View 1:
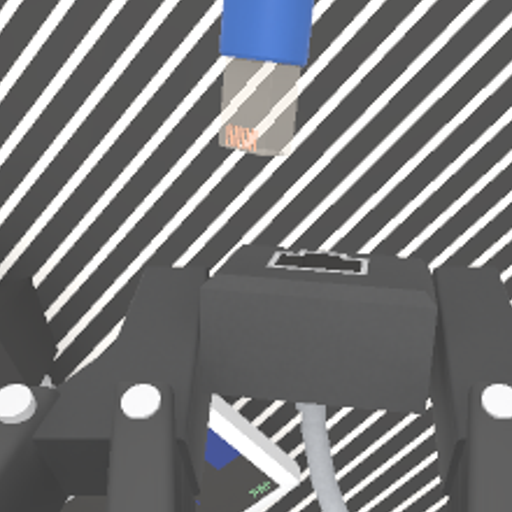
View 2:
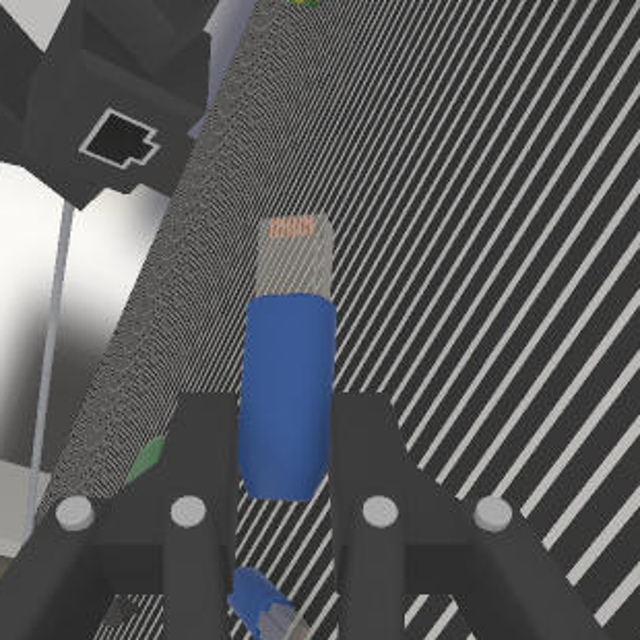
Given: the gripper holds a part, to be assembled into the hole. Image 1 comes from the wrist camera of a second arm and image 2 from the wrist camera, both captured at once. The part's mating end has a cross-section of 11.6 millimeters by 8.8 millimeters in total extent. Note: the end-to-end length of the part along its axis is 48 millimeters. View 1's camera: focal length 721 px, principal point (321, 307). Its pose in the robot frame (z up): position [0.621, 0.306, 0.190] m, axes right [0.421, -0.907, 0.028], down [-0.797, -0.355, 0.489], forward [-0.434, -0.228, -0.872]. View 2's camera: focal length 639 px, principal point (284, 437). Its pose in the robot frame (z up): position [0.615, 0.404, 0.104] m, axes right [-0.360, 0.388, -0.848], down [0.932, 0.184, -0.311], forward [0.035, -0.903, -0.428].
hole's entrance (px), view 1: (319, 262)
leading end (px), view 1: (254, 151)
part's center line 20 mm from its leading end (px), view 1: (265, 29)
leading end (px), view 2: (297, 224)
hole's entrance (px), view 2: (116, 140)
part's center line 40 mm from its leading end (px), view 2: (283, 449)
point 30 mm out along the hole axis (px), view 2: (102, 304)
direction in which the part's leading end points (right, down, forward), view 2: [0.06, -0.99, 0.15]
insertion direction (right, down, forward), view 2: [0.03, -0.98, 0.20]
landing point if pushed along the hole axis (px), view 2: (298, 163)
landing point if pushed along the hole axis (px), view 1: (252, 218)
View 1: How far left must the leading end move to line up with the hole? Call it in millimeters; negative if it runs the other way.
-10.9
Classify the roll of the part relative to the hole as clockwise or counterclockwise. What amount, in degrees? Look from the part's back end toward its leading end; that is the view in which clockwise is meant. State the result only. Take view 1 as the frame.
clockwise, 36°
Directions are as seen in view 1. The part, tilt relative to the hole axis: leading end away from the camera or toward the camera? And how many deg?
0°
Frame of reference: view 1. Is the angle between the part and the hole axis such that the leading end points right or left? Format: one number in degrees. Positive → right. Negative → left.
-4
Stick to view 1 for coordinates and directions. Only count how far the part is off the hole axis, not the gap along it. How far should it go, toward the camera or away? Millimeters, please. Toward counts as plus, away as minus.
+29.8 mm
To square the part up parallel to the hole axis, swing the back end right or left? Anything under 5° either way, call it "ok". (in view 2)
ok
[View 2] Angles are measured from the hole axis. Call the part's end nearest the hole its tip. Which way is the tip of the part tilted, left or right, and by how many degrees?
Right, 2 degrees
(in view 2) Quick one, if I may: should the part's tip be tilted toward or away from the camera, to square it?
Away
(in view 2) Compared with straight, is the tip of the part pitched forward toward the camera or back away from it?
The tip is pitched forward toward the camera.
